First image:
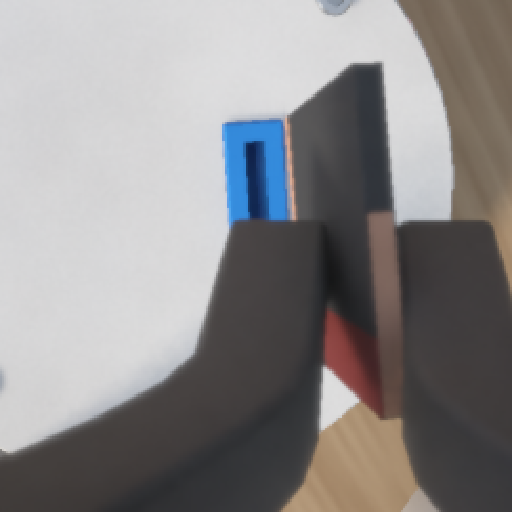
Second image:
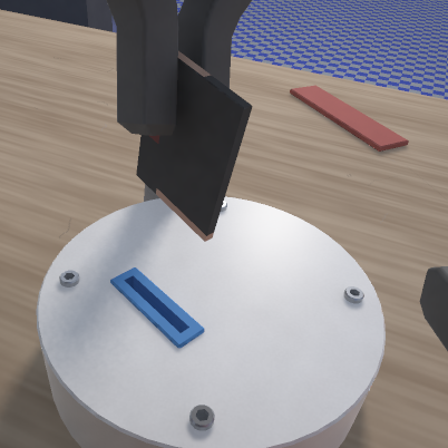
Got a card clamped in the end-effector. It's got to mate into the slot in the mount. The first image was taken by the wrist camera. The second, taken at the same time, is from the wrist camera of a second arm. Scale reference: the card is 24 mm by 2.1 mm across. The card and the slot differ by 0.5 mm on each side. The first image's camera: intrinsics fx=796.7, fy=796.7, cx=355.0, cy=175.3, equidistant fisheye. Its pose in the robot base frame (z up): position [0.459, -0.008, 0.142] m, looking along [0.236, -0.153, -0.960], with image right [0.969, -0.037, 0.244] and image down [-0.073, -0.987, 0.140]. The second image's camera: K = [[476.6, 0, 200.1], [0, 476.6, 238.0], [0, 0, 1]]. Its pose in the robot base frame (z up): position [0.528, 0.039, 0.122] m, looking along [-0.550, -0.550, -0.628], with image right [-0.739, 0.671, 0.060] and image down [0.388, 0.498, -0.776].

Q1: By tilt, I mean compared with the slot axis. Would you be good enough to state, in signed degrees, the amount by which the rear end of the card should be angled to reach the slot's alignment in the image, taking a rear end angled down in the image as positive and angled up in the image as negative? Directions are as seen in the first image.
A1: +11°
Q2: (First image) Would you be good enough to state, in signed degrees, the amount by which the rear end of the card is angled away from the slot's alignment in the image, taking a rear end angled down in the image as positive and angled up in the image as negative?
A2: -11°
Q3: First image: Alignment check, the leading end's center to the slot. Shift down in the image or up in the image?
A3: Down
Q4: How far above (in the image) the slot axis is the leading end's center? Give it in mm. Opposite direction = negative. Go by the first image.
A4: +7
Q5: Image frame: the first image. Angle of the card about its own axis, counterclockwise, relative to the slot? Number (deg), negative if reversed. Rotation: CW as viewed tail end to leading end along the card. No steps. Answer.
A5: 0
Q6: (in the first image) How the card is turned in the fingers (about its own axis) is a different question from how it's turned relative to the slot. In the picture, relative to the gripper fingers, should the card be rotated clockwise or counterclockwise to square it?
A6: It should be rotated clockwise.
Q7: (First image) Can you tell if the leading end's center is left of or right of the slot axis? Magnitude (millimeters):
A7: 0 mm
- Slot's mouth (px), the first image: (259, 223)
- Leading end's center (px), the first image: (303, 231)
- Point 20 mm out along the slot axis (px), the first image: (279, 255)
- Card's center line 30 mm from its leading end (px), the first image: (375, 241)
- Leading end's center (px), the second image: (172, 205)
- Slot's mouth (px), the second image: (155, 302)
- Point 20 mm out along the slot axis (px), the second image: (155, 246)
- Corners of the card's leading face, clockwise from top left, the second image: (136, 175), (143, 172), (212, 238), (204, 242)
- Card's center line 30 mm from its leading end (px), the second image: (197, 80)
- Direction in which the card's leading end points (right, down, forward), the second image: [-0.19, 0.67, 0.72]
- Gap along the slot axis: 36 mm
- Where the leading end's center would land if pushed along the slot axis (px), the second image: (169, 317)
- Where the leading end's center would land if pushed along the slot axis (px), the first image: (259, 180)
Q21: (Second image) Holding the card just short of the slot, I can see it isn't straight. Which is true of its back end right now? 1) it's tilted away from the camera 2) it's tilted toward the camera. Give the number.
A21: 2
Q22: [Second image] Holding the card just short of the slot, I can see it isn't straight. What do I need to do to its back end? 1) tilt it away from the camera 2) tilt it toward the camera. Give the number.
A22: 1
